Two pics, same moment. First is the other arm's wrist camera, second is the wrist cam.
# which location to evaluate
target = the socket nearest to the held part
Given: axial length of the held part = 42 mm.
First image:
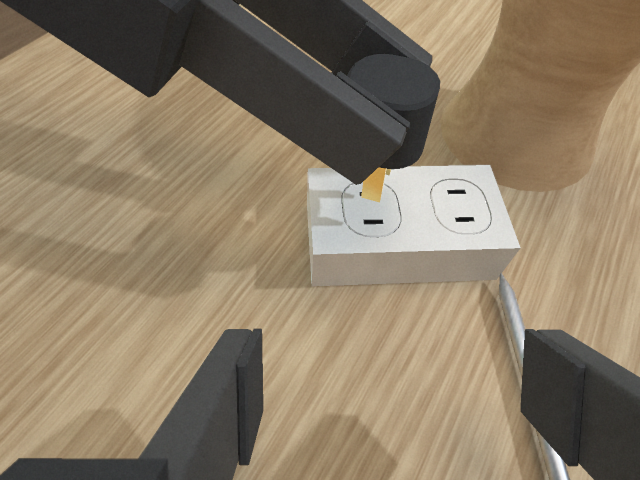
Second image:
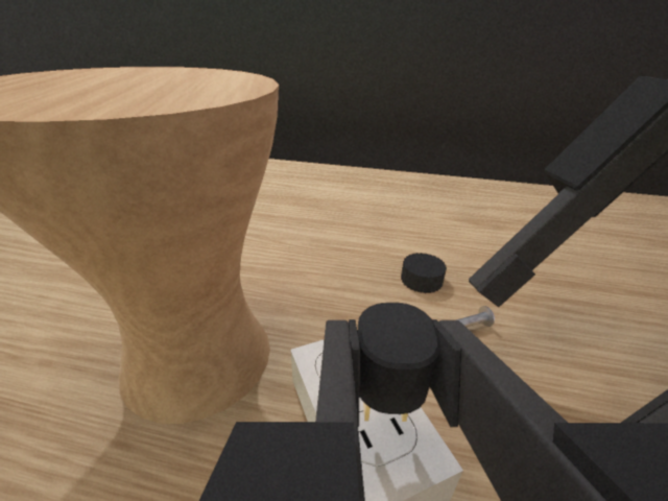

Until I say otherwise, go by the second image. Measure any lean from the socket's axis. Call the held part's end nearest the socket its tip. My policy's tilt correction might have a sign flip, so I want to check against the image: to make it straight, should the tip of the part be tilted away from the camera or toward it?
The tip should be tilted toward the camera.

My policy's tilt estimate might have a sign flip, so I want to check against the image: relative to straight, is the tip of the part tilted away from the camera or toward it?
The tip is tilted away from the camera.

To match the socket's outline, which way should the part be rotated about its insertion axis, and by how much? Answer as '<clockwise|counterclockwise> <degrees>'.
counterclockwise 23

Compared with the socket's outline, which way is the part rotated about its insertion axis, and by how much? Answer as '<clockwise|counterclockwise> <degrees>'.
clockwise 23

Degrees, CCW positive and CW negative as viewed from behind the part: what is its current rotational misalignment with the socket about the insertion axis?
-23°
